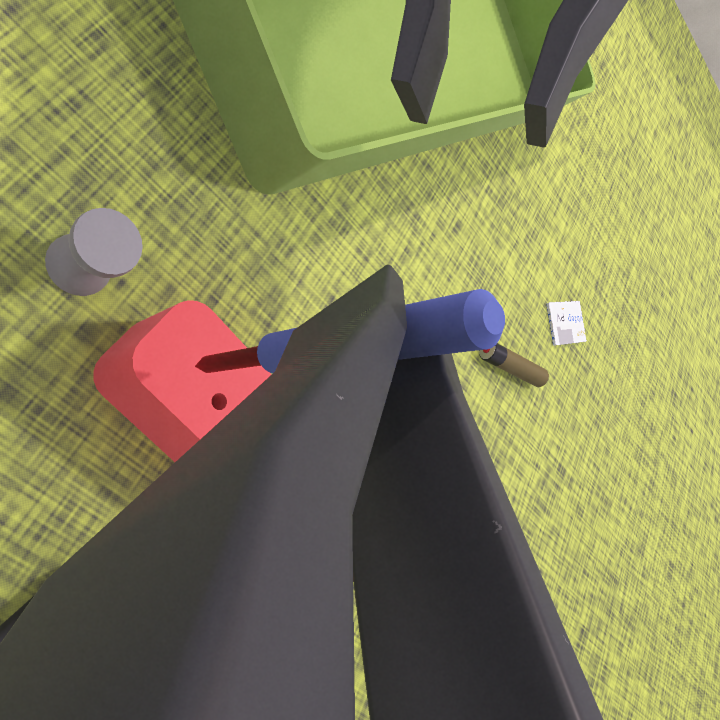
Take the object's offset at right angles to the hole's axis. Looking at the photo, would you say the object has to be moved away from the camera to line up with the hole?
Yes

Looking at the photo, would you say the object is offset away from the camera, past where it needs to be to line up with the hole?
No

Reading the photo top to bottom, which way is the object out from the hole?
Toward the top

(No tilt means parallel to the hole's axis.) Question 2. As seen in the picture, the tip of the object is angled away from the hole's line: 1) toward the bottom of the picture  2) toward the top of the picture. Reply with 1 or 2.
2

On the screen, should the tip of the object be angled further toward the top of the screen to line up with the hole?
No
